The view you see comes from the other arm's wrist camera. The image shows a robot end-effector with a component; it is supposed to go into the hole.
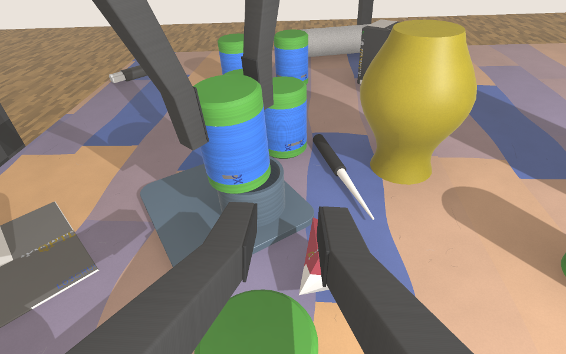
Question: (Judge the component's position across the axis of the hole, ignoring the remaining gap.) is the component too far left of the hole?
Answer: yes
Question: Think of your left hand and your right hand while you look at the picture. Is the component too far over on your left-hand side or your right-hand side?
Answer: It's too far over on the left-hand side.
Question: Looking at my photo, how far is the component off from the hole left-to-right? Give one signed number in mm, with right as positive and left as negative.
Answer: -5.7 mm
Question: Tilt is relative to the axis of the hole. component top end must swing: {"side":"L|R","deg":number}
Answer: {"side":"R","deg":2}
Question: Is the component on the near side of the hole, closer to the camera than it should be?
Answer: Yes
